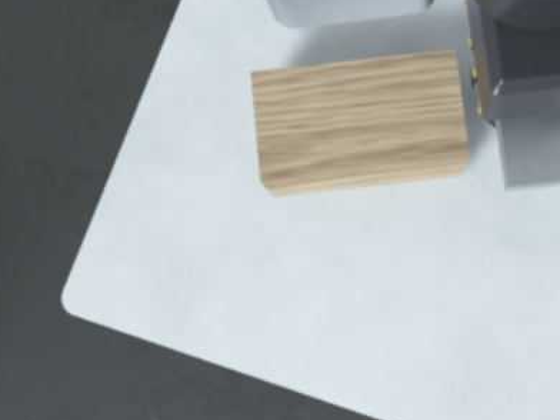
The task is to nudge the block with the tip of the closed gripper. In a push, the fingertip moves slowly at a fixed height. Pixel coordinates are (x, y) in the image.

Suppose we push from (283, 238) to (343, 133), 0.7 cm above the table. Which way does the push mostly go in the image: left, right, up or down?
up

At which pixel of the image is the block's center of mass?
(361, 126)

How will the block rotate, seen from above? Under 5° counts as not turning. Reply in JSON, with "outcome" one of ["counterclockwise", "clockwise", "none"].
{"outcome": "clockwise"}
